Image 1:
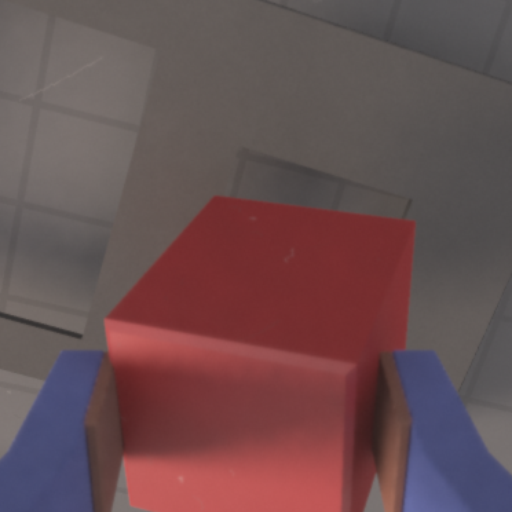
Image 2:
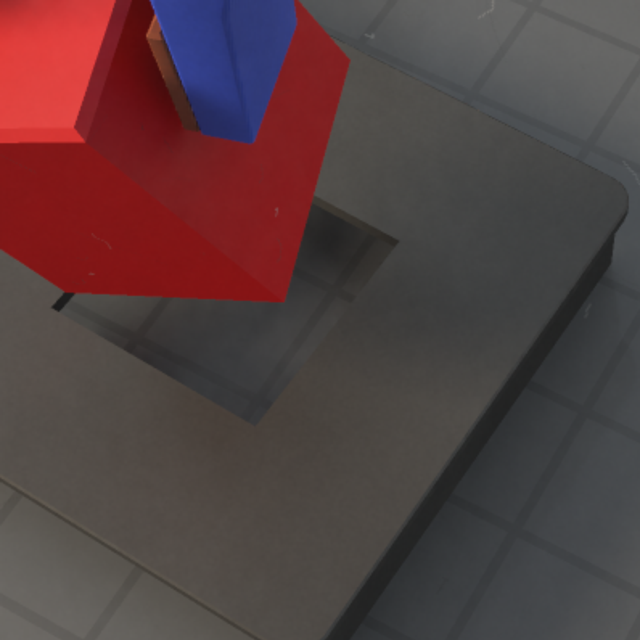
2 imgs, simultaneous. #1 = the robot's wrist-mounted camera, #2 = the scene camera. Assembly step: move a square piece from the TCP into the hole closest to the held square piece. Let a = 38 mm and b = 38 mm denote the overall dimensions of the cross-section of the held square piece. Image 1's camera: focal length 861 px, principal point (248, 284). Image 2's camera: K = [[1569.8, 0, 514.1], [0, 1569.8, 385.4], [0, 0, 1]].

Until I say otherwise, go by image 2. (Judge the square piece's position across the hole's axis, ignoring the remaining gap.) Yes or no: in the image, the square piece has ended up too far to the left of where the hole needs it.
No
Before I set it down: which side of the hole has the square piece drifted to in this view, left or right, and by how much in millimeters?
Right, 1.3 millimeters
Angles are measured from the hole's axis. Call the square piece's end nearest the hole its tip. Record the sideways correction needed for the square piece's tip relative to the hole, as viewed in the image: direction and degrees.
Left, 23.5°
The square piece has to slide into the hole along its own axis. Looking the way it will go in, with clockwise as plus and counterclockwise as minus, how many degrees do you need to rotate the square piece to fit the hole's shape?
+17.8°
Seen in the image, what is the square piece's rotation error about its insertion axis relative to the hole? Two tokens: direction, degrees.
anticlockwise 17.8
